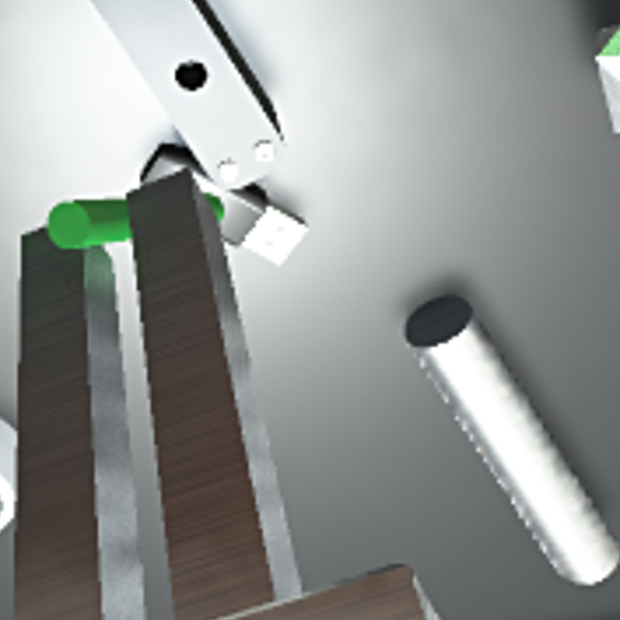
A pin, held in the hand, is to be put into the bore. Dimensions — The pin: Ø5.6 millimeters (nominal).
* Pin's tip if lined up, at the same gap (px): [204, 213]
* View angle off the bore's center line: 21.0°
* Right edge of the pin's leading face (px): [224, 208]
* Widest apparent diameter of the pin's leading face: 35 px
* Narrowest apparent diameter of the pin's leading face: 33 px

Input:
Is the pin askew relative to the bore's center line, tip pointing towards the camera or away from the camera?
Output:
Away

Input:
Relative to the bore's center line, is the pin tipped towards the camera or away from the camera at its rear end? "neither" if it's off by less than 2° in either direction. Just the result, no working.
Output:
Towards
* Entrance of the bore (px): [191, 75]
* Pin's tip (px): [207, 210]
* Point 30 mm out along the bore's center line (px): [197, 132]
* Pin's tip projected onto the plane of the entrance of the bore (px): [193, 73]
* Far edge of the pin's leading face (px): [206, 227]
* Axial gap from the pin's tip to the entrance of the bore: 61.8 mm

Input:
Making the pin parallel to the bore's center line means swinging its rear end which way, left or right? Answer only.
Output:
Right

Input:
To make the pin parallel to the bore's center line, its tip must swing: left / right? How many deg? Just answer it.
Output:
19.2° left

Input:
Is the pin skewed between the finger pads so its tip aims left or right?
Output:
Right

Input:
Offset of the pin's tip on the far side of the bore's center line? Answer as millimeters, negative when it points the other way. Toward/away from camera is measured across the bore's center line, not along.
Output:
-0.4
